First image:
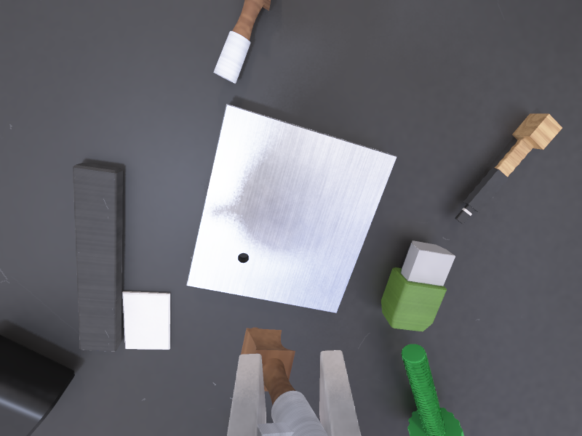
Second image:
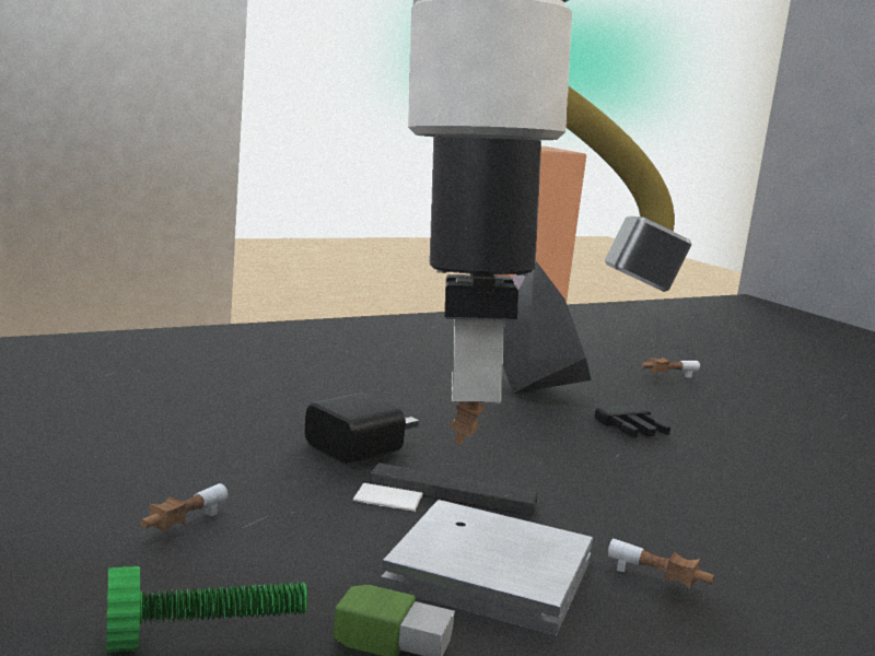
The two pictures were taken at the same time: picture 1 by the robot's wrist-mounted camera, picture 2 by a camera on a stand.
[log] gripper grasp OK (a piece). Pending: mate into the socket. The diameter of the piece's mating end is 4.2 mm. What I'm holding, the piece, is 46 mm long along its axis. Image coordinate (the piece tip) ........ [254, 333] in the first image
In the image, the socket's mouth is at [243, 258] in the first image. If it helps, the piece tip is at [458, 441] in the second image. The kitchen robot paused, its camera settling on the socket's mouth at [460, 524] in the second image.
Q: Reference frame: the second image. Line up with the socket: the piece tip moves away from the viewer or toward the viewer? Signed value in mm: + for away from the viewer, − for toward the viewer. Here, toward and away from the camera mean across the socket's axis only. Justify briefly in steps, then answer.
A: The second image: tip at [458, 441], socket at [460, 524]
The first image: tip at [254, 333], socket at [243, 258]
Let g be the gap along the axis, d the offset away from the second image's camera, and s the offset to the right in the second image
s ≈ -5.2 mm
In the second image it looks 35.1 mm out along the axis: 0.9 g + 0.43 d = 35.1
In the first image it looks 4.6 mm across the axis (right is positive): -1.0 d - 0.09 s = 4.6
Solving: g = 41.0 mm, d = -4.1 mm
Final answer: 4.1
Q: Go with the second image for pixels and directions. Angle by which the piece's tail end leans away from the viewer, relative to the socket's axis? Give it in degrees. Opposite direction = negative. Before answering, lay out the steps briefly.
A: Tip at [458, 441]
20 mm back along its center line: [471, 404]
If it were straight, that would be at [463, 398]
The difference has a component of 3.2 px toward the viewer
At about 0.73 px/mm, that's 3.2 / 0.73 = 4.4 mm
Its tail end leans asin(4.4 / 20) = 13° that way, so its tip points away from the viewer
Final answer: -13
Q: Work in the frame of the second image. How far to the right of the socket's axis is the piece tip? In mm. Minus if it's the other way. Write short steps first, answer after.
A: Tip at [458, 441], socket at [460, 524]
Gap along the axis ≈ 40.8 mm
Pushed straight in, it lands at [448, 526]
Its miss has a component of 11.5 px to the left
Scale that way ≈ 2.23 px/mm
Offset = 11.5 / 2.23 = 5.2 mm
Final answer: -5.2
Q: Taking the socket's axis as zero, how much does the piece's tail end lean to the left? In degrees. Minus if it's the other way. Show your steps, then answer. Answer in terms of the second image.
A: Tip at [458, 441]
20 mm back along its center line: [471, 404]
If it were straight, that would be at [463, 398]
The difference has a component of 8.8 px to the right
At about 2.33 px/mm, that's 8.8 / 2.33 = 3.8 mm
Its tail end leans asin(3.8 / 20) = 11° that way, so its tip points to the left
Final answer: -11
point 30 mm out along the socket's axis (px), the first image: [240, 299]
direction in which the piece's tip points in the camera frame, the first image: [-0.34, -0.12, 0.93]
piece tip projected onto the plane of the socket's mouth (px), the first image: [253, 268]
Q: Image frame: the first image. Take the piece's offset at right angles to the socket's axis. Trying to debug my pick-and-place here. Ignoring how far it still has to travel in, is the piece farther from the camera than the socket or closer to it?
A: Farther
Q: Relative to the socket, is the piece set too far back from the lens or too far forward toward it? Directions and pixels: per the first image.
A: Too far back from the lens, 4.9 mm.
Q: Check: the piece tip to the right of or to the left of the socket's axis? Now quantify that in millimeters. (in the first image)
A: 4.4 mm right
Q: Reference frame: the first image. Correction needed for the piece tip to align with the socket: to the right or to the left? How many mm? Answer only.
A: 4.4 mm left
